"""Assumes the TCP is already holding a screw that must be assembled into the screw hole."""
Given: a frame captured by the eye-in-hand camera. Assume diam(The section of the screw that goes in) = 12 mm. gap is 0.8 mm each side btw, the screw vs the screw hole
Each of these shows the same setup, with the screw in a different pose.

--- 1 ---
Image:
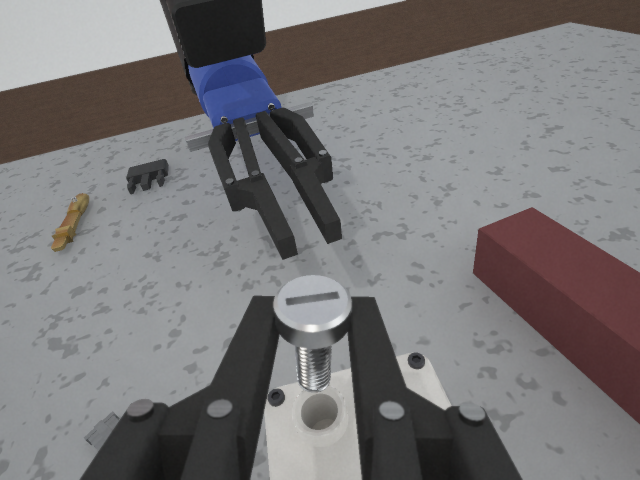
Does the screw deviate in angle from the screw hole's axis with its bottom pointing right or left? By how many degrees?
left, 9°

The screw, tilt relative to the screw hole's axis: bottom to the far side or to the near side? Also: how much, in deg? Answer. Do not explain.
0°

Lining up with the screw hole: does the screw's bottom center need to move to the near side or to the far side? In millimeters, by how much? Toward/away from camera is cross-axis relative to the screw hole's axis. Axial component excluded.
near side, 4.4 mm
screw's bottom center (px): [313, 378]

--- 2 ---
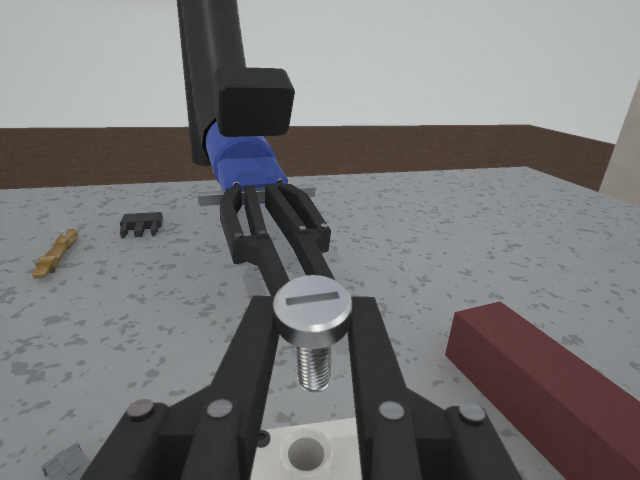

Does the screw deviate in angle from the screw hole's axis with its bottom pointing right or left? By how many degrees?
right, 2°

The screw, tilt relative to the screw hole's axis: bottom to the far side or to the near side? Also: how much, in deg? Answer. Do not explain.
far side, 11°

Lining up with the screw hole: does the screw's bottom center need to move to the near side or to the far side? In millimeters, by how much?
near side, 5.1 mm
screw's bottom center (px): [313, 378]
